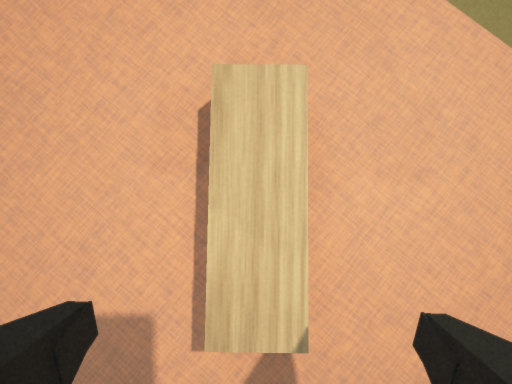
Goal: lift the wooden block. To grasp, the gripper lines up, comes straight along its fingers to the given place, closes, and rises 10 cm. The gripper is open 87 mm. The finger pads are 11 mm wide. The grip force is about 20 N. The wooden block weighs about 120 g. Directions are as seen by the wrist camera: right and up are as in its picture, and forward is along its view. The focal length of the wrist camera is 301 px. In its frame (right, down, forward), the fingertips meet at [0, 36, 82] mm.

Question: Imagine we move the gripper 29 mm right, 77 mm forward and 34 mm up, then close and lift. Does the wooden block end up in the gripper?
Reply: No.

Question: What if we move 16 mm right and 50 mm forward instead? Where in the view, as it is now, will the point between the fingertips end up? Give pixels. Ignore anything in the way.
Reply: [293, 273]
